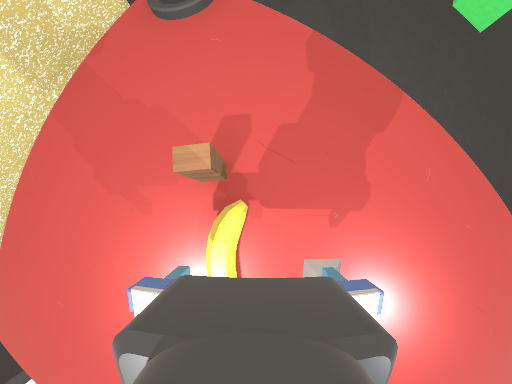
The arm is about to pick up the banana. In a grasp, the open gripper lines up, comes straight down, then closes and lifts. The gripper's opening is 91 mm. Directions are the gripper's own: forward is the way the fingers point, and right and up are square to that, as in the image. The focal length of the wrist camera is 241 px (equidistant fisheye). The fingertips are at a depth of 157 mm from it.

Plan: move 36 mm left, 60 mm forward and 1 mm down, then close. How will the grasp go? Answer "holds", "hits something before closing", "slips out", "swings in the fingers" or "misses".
holds
